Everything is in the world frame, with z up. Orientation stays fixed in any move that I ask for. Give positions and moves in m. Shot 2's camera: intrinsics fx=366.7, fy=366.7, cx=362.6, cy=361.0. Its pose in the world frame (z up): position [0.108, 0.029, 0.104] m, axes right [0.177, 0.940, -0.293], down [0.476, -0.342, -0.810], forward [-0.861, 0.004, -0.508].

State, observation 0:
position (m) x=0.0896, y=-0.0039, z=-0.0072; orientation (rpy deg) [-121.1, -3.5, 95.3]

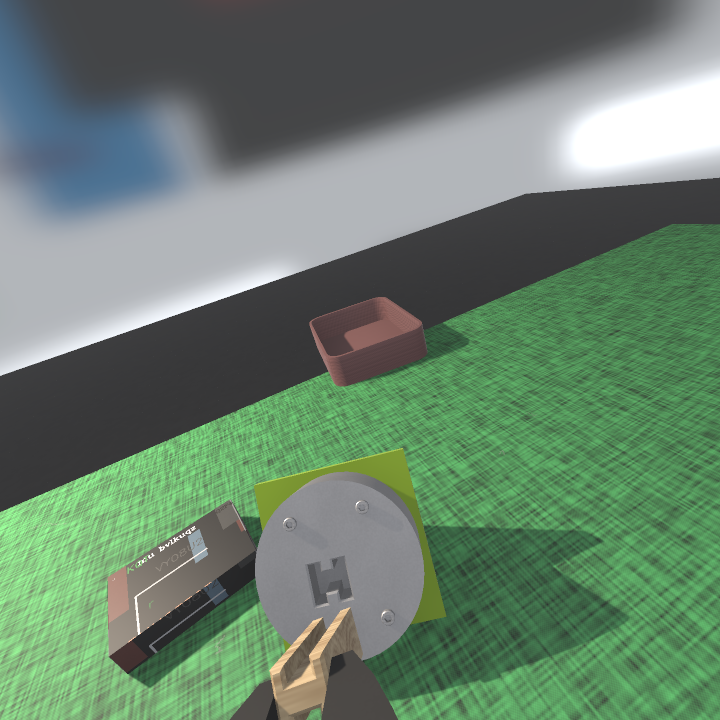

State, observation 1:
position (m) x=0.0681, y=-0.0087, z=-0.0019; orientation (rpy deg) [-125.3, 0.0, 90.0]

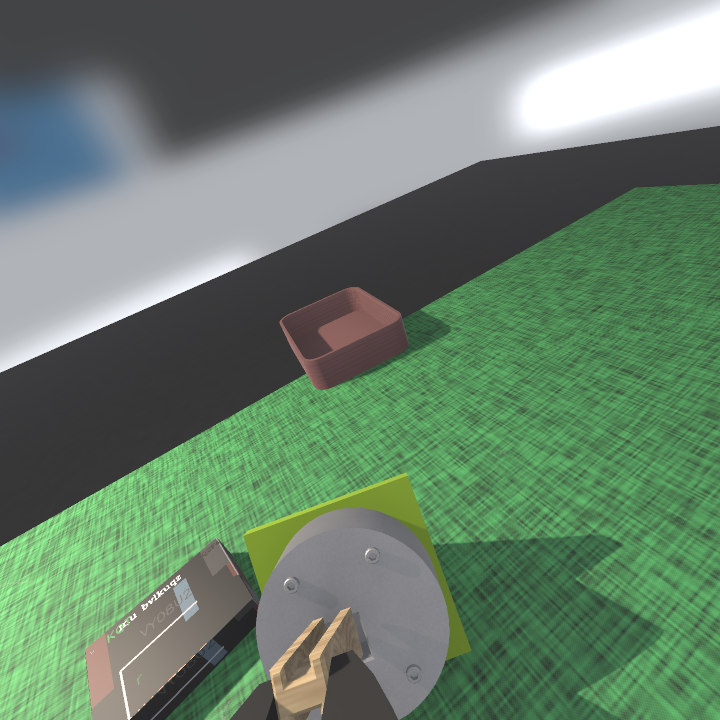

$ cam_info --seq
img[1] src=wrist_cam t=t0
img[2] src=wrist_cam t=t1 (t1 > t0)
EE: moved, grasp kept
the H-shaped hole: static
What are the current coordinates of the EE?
x=0.0681, y=-0.0087, z=-0.0019
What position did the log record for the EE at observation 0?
x=0.0896, y=-0.0039, z=-0.0072
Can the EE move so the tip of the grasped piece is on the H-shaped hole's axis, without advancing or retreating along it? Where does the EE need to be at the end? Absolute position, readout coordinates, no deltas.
x=0.0707, y=-0.0085, z=-0.0056
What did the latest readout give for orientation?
[-125.3, 0.0, 90.0]
